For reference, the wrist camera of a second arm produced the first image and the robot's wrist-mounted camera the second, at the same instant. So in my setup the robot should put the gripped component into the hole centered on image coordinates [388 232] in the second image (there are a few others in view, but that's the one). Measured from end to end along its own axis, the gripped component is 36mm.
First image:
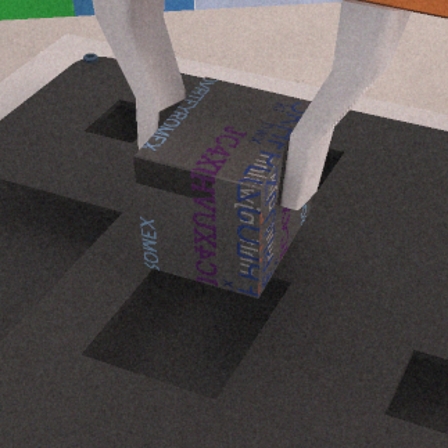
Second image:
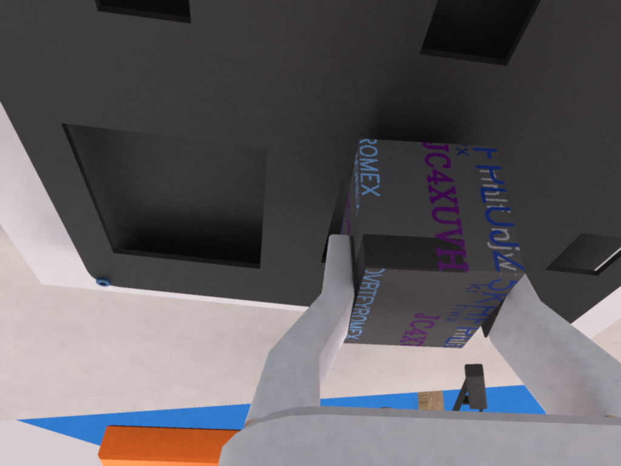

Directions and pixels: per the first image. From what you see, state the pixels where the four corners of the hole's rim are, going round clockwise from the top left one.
(170, 247), (291, 282), (216, 399), (80, 354)

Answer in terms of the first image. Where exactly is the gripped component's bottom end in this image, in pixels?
(231, 237)

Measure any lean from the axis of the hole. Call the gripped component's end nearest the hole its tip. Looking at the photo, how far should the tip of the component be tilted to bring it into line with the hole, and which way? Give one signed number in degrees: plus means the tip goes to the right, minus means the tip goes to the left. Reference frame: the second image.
2.3°

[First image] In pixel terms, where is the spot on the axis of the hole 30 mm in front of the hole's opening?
(181, 228)

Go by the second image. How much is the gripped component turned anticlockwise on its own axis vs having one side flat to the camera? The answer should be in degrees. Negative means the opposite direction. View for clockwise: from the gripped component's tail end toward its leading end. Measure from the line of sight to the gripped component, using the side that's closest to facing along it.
-16.0

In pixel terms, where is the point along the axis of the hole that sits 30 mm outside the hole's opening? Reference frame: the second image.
(390, 316)

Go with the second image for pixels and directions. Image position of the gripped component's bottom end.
(408, 194)

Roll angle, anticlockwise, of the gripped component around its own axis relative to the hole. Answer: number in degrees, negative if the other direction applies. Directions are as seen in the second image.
2.7

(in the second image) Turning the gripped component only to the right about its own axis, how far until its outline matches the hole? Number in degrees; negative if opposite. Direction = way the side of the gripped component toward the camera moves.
2.7

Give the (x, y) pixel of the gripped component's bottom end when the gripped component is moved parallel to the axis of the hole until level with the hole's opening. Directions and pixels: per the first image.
(232, 254)

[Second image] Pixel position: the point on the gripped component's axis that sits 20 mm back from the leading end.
(415, 256)

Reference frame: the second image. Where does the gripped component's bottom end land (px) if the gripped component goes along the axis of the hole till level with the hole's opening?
(407, 177)

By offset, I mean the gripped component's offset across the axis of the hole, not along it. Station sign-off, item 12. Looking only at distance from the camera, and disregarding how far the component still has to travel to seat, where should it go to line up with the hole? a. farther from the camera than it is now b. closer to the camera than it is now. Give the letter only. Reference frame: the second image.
a

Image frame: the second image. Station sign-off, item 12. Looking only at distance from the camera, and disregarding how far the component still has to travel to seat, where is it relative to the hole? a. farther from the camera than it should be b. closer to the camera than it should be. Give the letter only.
b

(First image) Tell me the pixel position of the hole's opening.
(191, 316)

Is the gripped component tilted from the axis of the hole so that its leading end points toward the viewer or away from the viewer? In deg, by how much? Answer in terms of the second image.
Toward, 0.7°

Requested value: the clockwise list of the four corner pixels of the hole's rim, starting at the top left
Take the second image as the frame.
(341, 180), (473, 195), (425, 274), (320, 262)

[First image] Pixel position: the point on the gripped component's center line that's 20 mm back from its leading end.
(231, 180)

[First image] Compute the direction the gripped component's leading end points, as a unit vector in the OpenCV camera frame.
[-0.04, 0.67, 0.74]

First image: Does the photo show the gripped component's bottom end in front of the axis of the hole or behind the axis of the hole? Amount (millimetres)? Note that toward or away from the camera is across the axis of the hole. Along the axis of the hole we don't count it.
Behind, 25.8 mm

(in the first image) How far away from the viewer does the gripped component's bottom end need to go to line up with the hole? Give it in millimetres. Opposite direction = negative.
-25.8
